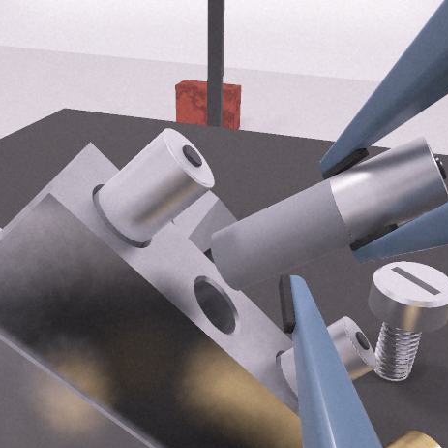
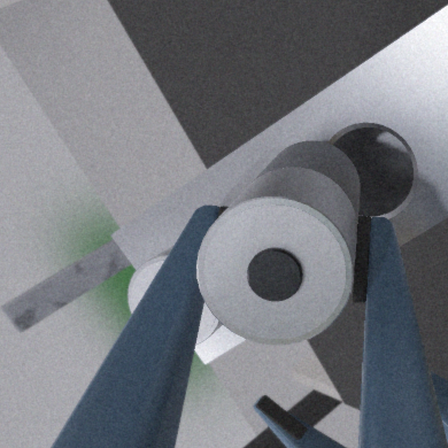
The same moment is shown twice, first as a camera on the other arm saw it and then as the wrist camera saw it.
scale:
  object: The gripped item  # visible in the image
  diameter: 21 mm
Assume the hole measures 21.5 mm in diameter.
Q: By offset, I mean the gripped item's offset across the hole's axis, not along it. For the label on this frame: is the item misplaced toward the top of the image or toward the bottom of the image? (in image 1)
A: Top

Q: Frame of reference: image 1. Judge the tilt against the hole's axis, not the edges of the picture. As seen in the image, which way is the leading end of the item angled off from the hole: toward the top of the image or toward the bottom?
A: top

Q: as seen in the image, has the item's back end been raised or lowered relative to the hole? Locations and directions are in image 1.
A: it's been lowered.
